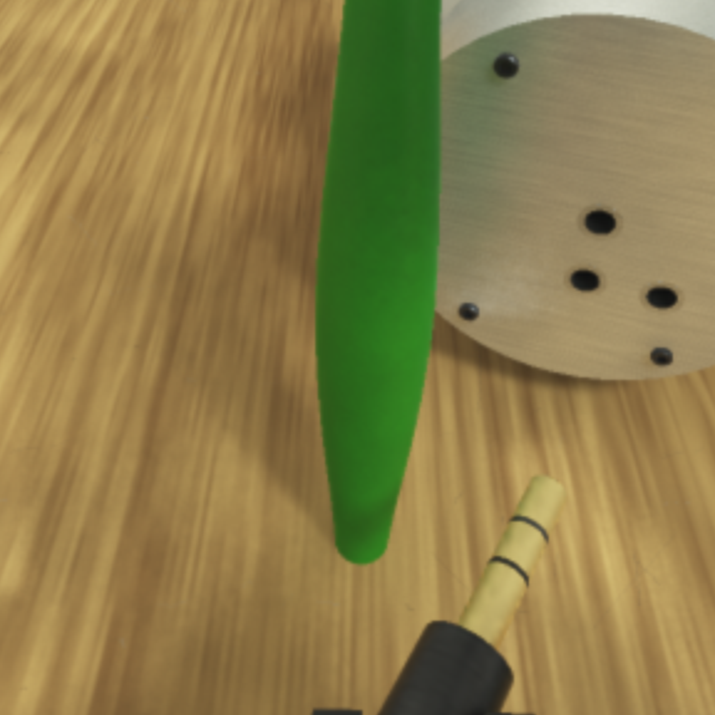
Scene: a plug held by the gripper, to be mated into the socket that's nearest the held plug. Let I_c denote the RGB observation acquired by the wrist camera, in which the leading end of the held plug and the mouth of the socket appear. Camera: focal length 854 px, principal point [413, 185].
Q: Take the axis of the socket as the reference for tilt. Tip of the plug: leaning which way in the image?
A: Right
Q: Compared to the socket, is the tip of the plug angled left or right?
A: Right.
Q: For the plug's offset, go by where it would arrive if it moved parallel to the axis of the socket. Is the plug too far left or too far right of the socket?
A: left
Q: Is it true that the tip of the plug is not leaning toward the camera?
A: Yes
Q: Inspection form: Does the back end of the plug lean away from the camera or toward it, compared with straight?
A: The back end leans 2° toward the camera.
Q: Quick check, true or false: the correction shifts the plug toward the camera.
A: False
